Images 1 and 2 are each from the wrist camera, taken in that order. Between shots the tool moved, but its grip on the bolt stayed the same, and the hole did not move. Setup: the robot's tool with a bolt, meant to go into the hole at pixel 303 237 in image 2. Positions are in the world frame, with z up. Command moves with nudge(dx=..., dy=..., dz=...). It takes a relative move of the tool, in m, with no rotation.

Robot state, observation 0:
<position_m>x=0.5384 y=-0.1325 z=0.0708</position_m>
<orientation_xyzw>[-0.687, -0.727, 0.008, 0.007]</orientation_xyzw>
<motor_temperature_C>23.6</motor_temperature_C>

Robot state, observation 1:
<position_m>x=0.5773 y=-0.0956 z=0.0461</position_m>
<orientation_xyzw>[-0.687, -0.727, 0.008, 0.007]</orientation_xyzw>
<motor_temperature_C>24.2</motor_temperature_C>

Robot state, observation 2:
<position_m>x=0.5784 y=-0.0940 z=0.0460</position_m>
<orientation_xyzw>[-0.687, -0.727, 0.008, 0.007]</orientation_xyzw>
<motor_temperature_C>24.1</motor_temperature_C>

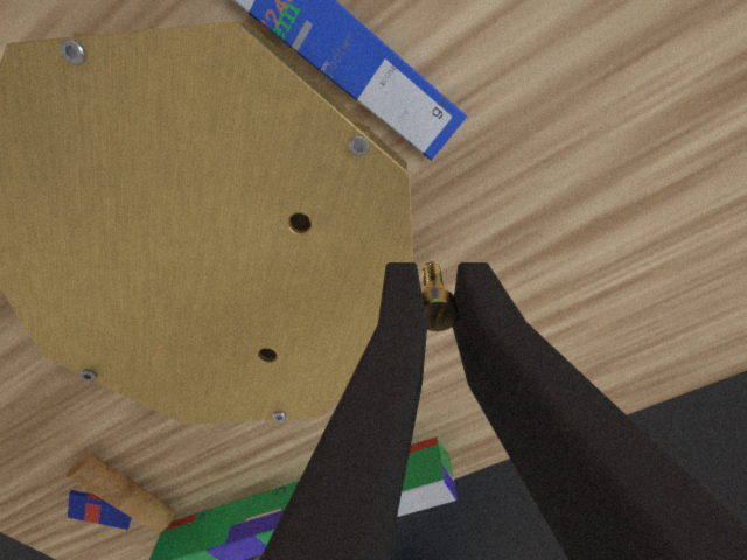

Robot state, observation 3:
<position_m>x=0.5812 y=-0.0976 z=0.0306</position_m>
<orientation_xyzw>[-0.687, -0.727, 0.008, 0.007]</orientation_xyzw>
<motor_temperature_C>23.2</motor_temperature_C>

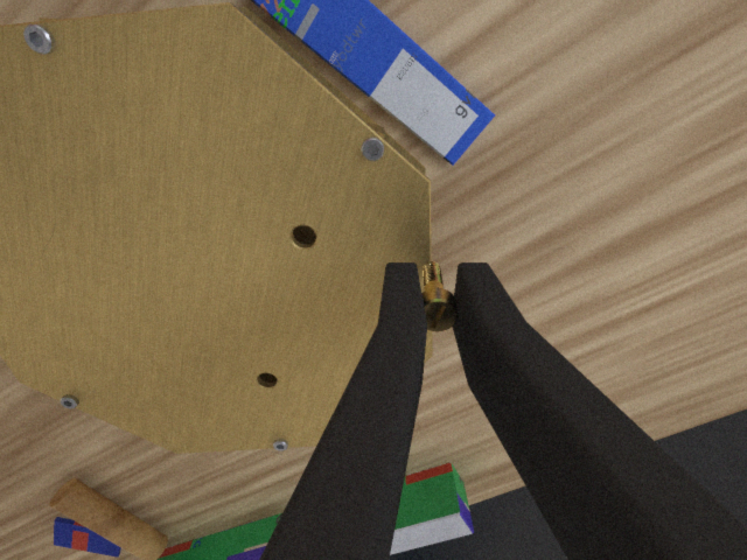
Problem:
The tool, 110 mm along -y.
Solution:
nudge(dx=0.0000, dy=-0.1100, dz=0.0000)
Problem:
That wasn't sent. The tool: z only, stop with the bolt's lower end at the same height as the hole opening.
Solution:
nudge(dx=0.0000, dy=0.0000, dz=-0.0015)
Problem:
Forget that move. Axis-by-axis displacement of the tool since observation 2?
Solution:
x=0.0028 y=-0.0036 z=-0.0154
